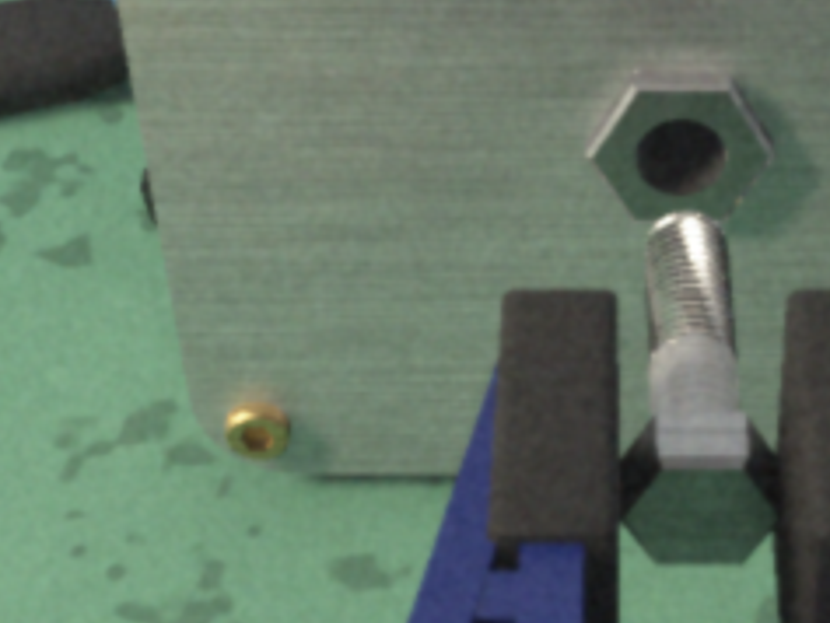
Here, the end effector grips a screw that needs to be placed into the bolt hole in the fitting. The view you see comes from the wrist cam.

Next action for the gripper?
It's lined up and straight, so push it straight in.
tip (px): [686, 244]
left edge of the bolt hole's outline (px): [635, 160]
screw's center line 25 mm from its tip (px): [699, 482]
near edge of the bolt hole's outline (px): [678, 119]
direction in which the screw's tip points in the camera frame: [-0.01, -0.67, 0.74]
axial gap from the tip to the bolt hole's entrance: 11.3 mm
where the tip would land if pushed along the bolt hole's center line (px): [682, 155]
